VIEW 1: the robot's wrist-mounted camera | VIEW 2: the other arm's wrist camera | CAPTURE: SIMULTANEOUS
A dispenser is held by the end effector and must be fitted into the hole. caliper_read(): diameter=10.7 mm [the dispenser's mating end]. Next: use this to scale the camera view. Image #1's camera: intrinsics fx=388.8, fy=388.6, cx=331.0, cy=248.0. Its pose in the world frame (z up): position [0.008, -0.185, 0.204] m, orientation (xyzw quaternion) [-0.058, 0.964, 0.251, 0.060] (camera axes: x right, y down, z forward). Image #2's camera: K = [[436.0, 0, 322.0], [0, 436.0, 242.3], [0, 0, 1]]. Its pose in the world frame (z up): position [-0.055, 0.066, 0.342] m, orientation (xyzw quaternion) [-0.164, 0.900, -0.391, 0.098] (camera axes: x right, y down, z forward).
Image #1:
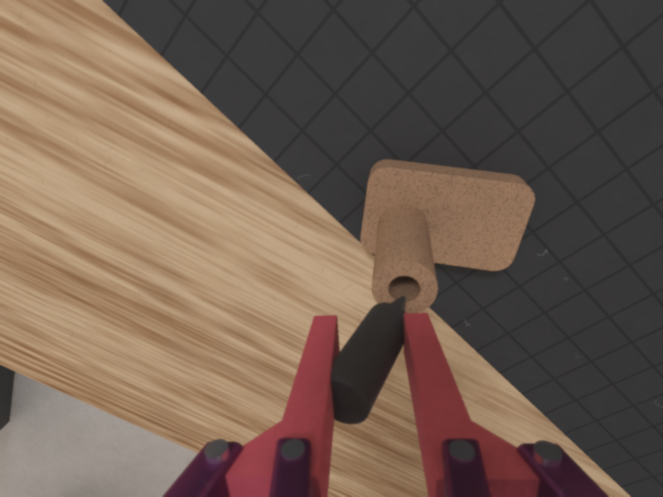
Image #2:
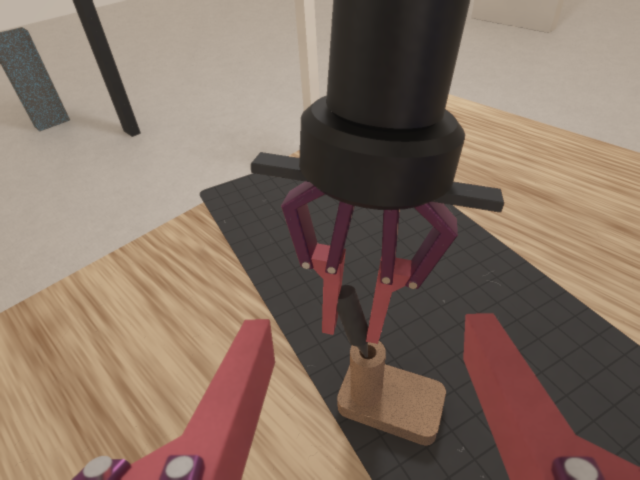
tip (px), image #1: x=403, y=298
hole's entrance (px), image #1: x=404, y=289
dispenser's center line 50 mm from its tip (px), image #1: x=353, y=381
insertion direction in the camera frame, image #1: [0.15, -0.48, 0.87]
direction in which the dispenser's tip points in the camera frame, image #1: [0.43, -0.35, 0.83]
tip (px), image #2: x=366, y=356
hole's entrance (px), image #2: x=367, y=351
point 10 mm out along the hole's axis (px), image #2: x=368, y=343
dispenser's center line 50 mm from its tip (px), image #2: x=346, y=302
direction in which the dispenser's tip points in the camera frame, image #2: [0.30, 0.81, 0.50]
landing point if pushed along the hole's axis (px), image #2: x=366, y=356
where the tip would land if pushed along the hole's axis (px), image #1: x=403, y=297

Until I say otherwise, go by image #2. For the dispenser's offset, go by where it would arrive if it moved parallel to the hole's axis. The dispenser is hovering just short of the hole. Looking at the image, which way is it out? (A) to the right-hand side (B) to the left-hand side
B

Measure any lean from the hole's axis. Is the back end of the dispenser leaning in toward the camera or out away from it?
away

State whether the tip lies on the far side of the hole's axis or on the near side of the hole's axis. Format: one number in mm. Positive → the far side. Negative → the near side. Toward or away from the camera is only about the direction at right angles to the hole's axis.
-4

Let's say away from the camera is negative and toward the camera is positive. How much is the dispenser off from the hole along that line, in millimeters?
+4 mm

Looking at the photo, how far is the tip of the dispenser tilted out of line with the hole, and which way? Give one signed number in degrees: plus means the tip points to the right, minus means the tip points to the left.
16°

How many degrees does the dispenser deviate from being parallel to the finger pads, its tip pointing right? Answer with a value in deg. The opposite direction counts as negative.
21
